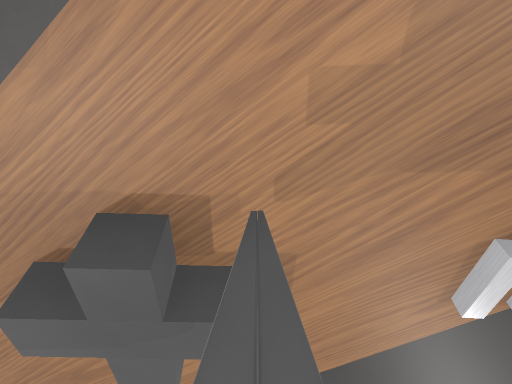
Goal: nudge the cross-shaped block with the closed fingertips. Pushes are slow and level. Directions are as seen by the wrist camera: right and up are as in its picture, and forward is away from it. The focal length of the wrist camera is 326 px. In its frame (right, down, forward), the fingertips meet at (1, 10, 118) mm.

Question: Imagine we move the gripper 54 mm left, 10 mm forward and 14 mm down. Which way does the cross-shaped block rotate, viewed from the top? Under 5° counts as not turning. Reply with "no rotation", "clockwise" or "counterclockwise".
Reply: counterclockwise
